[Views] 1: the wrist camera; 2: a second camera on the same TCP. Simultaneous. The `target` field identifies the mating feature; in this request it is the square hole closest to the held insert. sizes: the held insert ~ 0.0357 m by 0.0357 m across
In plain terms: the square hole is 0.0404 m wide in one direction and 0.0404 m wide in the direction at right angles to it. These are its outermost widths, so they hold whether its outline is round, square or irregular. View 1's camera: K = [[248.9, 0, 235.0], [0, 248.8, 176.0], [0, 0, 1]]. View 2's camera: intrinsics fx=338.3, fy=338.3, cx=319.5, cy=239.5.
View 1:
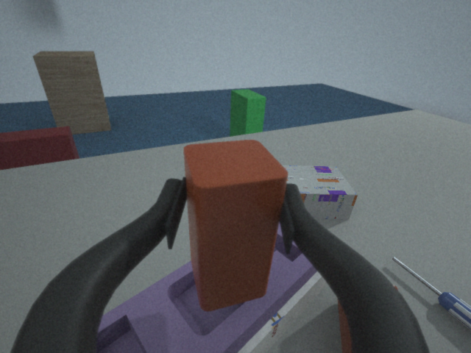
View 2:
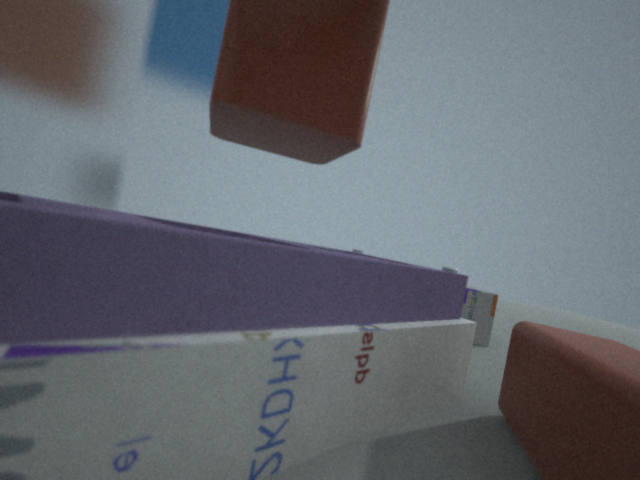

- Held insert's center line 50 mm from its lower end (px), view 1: x=230, y=203
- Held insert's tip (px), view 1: x=227, y=274
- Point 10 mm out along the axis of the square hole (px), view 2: x=229, y=197
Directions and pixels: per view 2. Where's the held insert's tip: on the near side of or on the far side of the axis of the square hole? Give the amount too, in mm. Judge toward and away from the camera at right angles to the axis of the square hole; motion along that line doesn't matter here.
Near side, 9.1 mm
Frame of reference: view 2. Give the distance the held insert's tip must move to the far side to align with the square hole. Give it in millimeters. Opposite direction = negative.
9.1
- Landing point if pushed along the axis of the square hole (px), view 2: x=259, y=239
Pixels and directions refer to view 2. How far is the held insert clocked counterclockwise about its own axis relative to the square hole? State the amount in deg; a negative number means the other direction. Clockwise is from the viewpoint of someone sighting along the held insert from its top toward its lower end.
-25.2
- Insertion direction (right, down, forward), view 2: [-0.19, 0.98, 0.00]
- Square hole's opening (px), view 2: x=222, y=232
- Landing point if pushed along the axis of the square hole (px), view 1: x=225, y=303
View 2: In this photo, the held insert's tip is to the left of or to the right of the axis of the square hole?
Right
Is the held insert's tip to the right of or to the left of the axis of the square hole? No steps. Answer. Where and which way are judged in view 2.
Right
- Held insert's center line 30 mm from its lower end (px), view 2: x=300, y=29
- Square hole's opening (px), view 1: x=207, y=292
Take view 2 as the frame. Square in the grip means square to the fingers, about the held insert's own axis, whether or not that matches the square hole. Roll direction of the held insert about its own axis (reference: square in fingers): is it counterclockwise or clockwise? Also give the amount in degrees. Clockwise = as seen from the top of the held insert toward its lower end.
Counterclockwise, 18.0°
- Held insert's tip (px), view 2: x=278, y=140
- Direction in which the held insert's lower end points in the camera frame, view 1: [-0.05, 0.85, 0.52]
